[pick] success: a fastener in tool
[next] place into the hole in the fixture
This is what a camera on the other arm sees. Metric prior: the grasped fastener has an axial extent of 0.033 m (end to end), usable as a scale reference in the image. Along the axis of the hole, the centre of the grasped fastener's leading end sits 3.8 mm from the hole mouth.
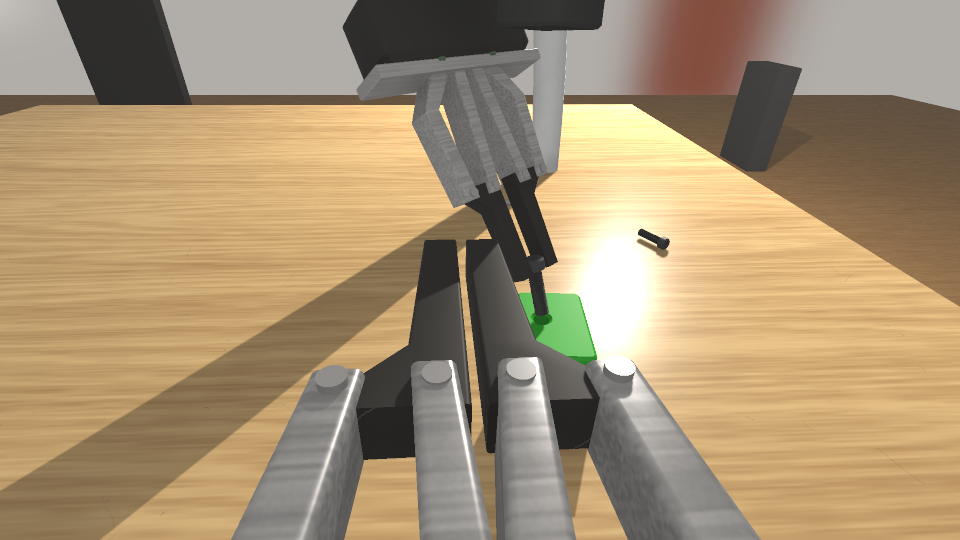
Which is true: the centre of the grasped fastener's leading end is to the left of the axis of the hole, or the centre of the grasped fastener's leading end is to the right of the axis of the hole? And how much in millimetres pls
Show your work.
Tip at (542, 313), hole at (541, 318)
Gap along the axis ≈ 3.8 mm
Pushed straight in, it lands at (541, 318)
Its miss has a component of 0.1 px left
Scale that way ≈ 1.79 px/mm
Offset = 0.1 / 1.79 = 0.1 mm
So: left, 0.1 mm
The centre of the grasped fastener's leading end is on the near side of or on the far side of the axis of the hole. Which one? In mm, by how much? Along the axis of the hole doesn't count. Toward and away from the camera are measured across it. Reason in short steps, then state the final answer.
Tip at (542, 313), hole at (541, 318)
Gap along the axis ≈ 3.8 mm
Pushed straight in, it lands at (541, 318)
Its miss has a component of 0.3 px to the near side
Scale that way ≈ 1.08 px/mm
Offset = 0.3 / 1.08 = 0.3 mm
So: near side, 0.3 mm
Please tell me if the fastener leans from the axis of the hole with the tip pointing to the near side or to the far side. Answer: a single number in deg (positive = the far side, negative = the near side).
-9
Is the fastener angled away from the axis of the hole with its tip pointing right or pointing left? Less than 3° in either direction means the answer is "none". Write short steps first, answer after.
Tip at (542, 313)
30 mm back along its center line: (532, 263)
If it were straight, that would be at (546, 267)
The difference has a component of 14.4 px left
At about 1.9 px/mm, that's 14.4 / 1.9 = 7.6 mm
Its back end leans asin(7.6 / 30) = 15° that way, so its tip points right
So: right
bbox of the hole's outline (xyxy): [533, 313, 549, 323]
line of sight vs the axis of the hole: 53°
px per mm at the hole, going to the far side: 1.1
